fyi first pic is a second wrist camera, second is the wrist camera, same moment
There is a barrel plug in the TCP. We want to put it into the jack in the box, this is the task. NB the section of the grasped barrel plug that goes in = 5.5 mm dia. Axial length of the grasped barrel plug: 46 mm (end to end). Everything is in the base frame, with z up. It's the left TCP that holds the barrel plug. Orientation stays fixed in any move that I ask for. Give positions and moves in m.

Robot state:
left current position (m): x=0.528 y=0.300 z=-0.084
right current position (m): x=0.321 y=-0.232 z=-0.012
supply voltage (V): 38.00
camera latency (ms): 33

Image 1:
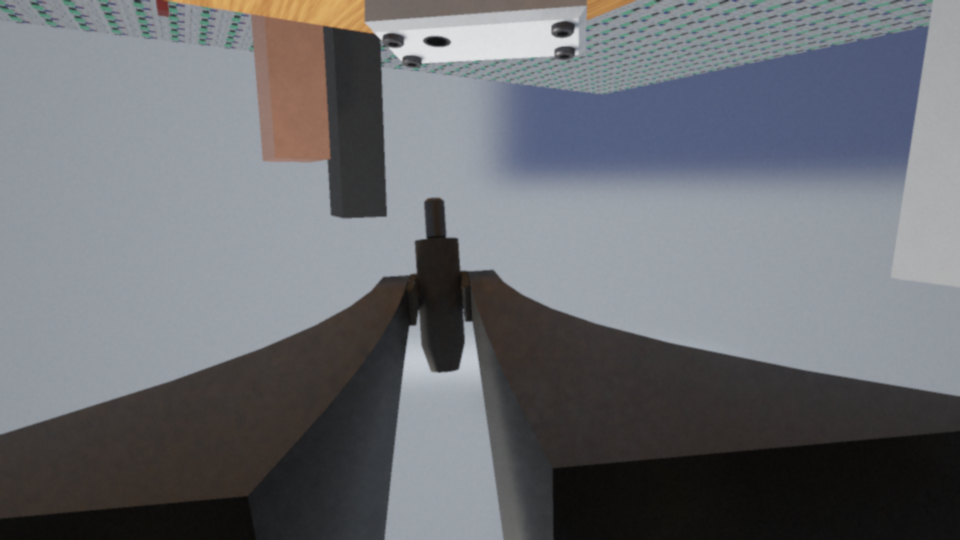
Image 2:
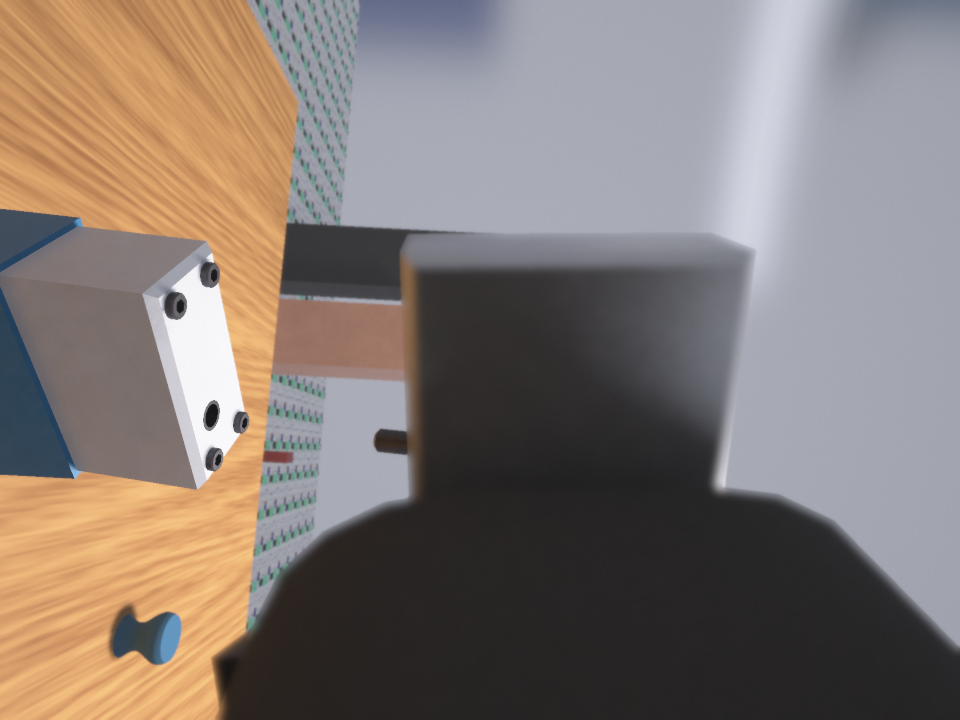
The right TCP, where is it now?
x=0.321 y=-0.232 z=-0.012
